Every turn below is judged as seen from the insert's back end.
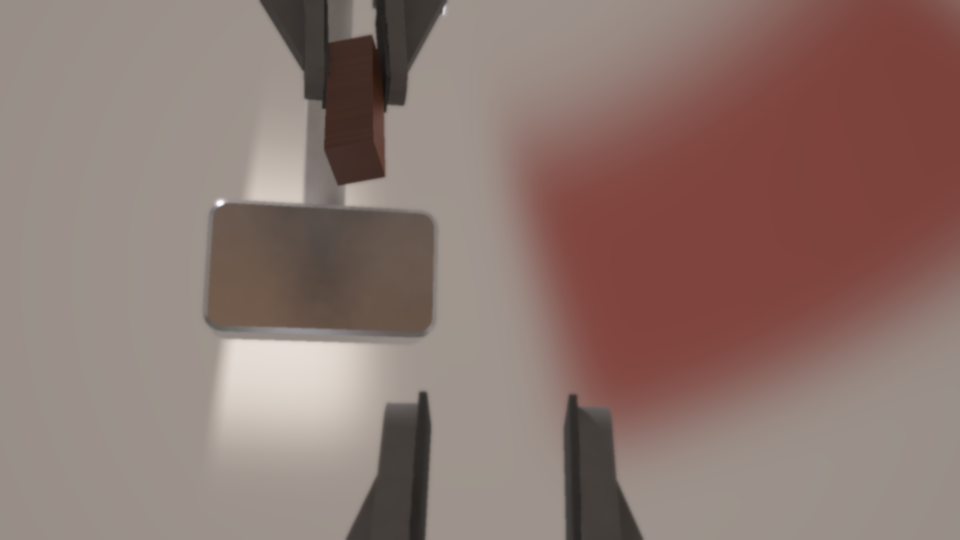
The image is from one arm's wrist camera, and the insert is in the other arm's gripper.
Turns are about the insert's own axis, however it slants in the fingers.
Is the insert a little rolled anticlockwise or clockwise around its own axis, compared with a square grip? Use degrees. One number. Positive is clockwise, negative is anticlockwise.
20
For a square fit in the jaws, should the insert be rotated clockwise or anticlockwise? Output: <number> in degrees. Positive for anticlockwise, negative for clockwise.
20
